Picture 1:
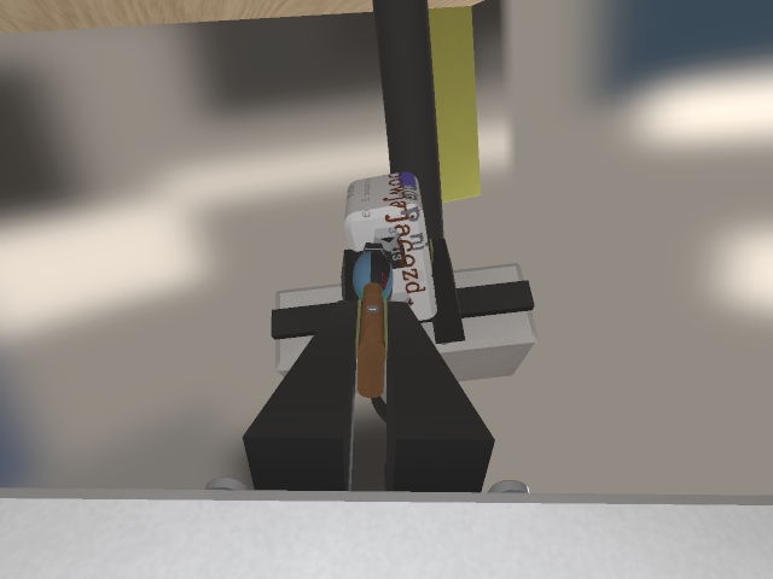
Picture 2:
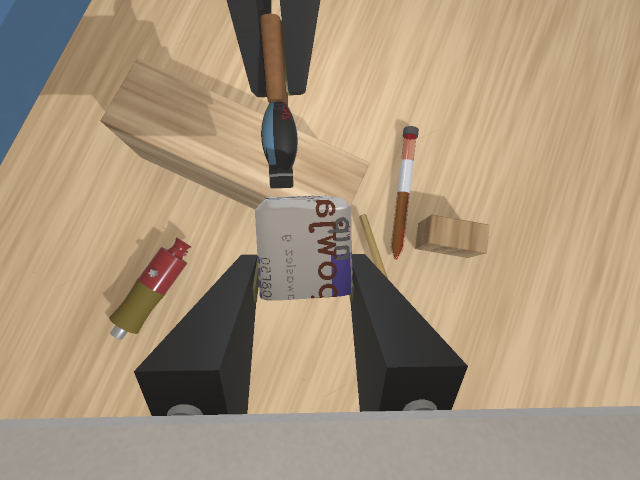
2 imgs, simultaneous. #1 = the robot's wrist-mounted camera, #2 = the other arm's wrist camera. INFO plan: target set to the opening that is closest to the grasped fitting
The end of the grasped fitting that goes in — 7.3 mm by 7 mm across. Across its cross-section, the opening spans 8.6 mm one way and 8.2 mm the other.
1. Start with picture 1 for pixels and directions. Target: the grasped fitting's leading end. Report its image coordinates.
(373, 251)
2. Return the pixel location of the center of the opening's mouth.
(387, 239)
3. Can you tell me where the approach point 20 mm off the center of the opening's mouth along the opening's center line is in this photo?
(388, 280)
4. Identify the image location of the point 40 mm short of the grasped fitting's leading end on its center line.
(371, 346)
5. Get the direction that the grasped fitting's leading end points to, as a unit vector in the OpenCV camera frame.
[-0.01, -0.58, 0.81]
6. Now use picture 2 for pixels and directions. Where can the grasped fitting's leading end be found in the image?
(282, 187)
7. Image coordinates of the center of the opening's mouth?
(296, 196)
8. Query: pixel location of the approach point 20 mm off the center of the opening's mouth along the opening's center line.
(293, 131)
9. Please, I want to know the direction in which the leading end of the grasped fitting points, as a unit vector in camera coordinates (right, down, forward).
[0.04, 0.99, 0.10]
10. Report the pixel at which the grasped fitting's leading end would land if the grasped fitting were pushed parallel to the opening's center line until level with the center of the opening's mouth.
(282, 197)
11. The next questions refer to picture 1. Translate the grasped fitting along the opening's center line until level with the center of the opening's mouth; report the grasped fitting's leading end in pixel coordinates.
(373, 246)
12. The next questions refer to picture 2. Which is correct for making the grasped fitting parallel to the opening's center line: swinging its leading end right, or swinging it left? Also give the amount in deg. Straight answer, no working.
0°
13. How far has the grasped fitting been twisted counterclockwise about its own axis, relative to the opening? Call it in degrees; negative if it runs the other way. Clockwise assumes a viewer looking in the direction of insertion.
-12
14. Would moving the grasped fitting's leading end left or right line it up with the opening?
right
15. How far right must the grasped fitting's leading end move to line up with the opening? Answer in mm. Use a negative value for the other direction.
+4.2
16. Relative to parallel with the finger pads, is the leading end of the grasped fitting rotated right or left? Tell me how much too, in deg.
0°
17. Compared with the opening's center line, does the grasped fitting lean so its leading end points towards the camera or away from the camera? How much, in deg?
towards, 2°
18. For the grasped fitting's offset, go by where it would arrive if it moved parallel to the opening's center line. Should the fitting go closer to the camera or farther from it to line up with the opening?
Farther
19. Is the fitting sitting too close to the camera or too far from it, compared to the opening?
Too close
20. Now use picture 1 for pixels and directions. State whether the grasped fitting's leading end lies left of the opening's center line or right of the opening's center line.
left
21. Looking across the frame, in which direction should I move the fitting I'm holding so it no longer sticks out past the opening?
To the right.
